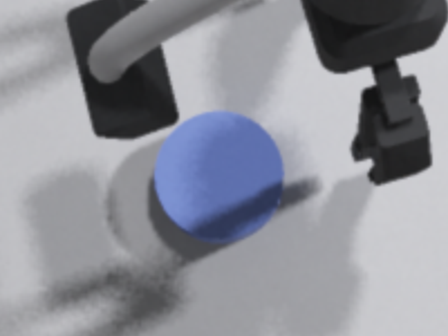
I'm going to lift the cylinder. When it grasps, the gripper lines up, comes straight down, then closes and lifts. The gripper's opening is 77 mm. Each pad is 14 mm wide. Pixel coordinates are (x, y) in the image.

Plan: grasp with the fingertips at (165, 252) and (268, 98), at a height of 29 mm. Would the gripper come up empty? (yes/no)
yes
